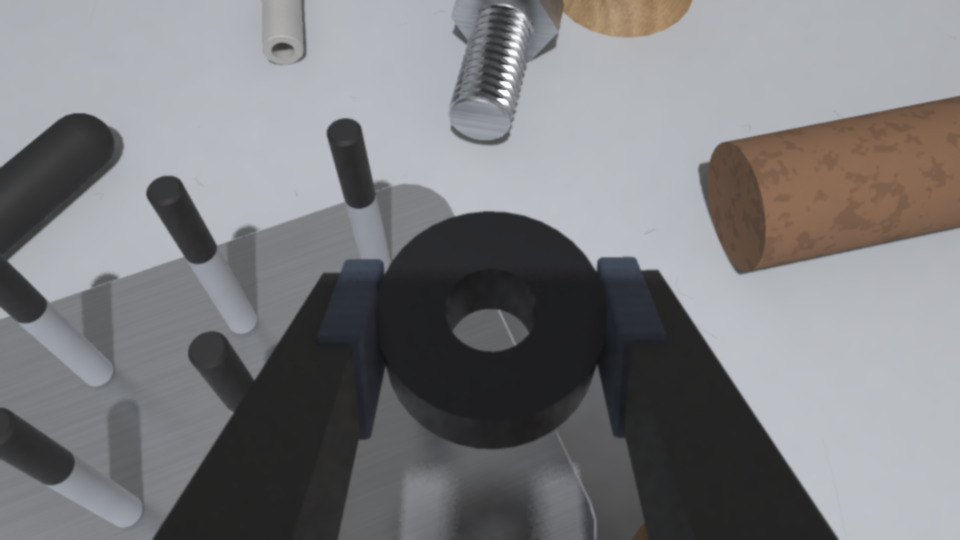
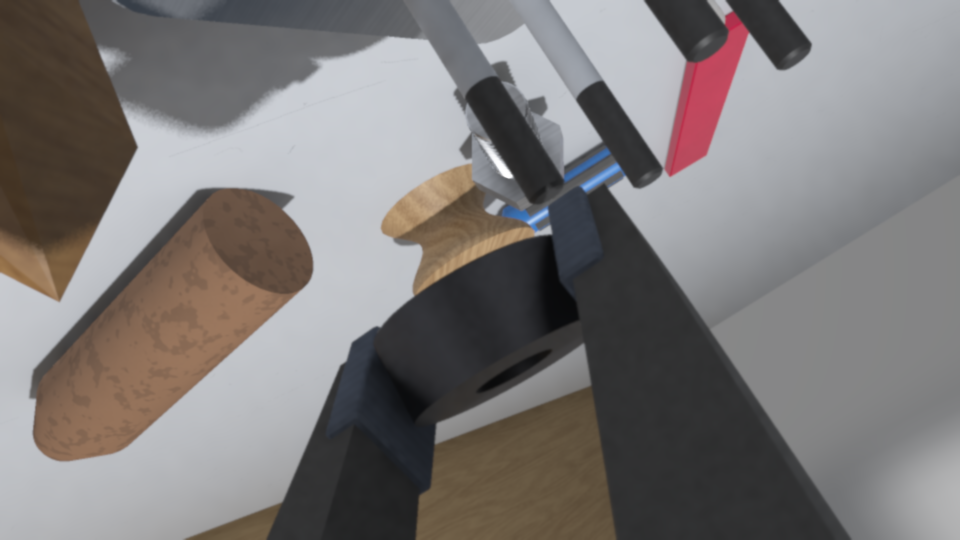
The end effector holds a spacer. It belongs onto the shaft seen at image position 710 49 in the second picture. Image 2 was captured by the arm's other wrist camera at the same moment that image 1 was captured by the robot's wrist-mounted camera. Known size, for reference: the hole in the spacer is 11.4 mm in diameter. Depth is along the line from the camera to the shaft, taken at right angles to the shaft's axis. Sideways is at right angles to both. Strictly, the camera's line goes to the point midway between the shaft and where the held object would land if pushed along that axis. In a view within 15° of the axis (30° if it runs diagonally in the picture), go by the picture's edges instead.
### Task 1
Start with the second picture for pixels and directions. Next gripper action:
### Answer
Shift the spacer 43.0 mm right. Then slide it straight on.
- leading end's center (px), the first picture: (490, 346)
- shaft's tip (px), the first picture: (207, 348)
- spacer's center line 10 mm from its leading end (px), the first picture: (491, 315)
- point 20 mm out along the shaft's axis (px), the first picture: (161, 285)
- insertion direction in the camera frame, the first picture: [0.02, 0.49, 0.87]
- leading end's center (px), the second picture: (470, 293)
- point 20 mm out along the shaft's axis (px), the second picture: (802, 176)
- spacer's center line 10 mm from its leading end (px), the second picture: (507, 358)
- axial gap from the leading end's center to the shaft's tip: 9.8 mm
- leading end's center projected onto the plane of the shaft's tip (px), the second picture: (435, 233)
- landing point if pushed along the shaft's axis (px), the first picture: (490, 374)

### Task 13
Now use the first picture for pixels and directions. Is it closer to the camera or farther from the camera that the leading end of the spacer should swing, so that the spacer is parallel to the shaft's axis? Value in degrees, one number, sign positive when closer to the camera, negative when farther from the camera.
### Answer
1

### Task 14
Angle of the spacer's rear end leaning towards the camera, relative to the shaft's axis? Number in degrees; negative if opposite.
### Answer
1
